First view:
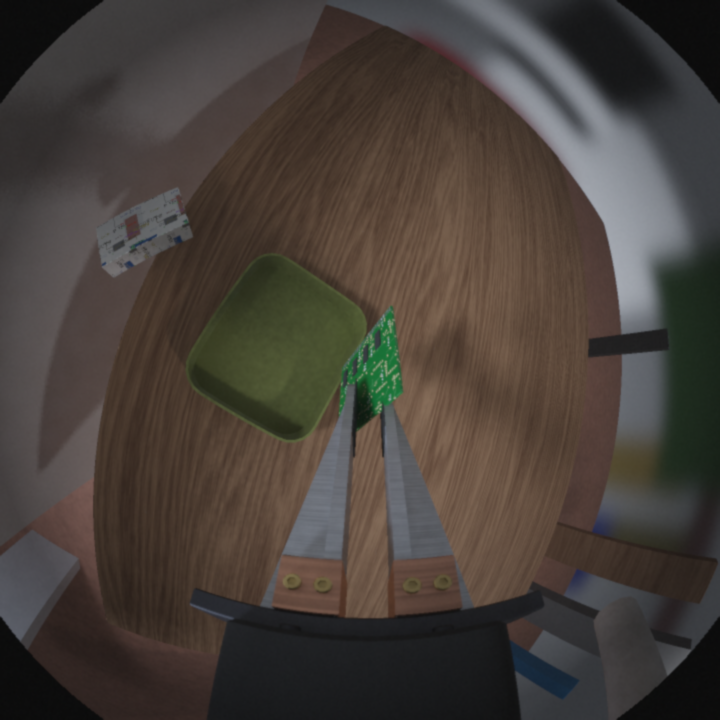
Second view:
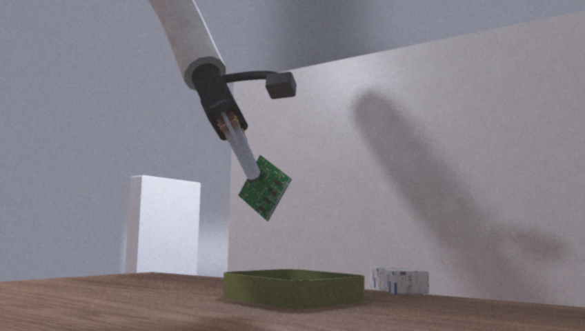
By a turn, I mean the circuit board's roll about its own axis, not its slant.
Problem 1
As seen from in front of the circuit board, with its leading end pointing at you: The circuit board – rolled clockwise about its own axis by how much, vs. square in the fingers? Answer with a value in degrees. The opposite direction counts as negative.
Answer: -30
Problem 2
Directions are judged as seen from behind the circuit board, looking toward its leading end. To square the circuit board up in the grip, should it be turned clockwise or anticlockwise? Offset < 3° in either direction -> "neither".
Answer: Anticlockwise
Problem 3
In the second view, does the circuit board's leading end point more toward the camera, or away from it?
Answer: Toward
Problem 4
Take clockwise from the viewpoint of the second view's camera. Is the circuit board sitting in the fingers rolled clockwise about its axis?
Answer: No
